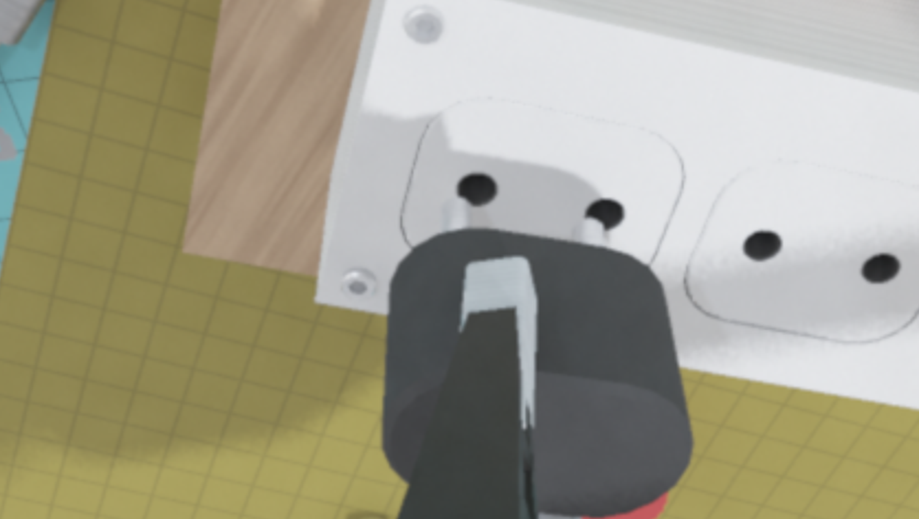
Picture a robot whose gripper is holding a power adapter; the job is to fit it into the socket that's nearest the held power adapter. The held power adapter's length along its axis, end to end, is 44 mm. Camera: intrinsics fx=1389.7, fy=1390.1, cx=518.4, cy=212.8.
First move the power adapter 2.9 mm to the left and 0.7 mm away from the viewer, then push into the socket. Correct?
Not yet. That move goes the wrong way. Move the power adapter 2.9 mm to the right and 0.7 mm away from the viewer. Then guide it straight in.
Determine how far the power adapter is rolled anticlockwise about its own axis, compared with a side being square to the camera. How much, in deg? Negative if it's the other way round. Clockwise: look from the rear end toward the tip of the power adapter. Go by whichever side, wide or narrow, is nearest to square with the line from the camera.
-16.5
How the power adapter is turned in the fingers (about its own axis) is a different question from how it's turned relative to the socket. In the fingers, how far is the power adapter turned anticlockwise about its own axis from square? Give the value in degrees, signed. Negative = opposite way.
-23.4
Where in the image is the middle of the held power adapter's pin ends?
x=522, y=218
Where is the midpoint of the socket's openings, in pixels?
x=541, y=202
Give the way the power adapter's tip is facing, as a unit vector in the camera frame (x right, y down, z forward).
[-0.04, -0.60, 0.80]
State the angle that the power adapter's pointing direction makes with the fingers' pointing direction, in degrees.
4.2°
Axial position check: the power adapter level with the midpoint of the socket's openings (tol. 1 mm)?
no
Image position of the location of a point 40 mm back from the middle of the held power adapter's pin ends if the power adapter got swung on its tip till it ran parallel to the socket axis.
x=535, y=424
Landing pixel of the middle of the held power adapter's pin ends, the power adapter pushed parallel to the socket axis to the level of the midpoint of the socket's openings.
x=521, y=199
